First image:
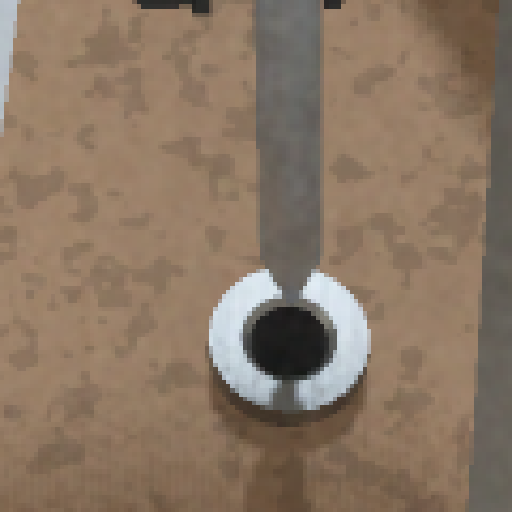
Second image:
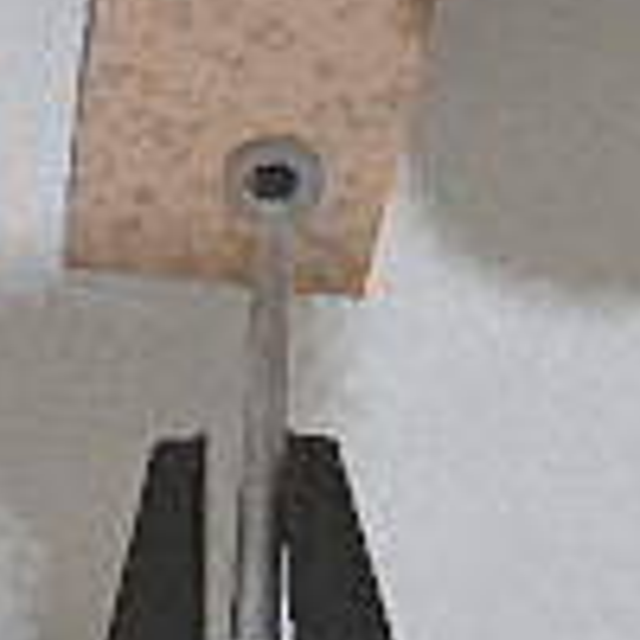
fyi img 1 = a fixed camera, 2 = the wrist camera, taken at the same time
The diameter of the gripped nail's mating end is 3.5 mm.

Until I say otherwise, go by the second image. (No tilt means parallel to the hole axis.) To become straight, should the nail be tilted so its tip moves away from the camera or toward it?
It should be tilted so its tip moves toward the camera.
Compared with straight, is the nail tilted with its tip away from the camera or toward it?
It's tilted with its tip away from the camera.
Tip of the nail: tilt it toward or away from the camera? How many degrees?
Toward, 4°
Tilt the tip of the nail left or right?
Left
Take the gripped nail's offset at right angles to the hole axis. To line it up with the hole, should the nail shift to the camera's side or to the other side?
the other side
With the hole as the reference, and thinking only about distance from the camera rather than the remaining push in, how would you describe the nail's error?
Closer to the camera than the target
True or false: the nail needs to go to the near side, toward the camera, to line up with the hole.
False
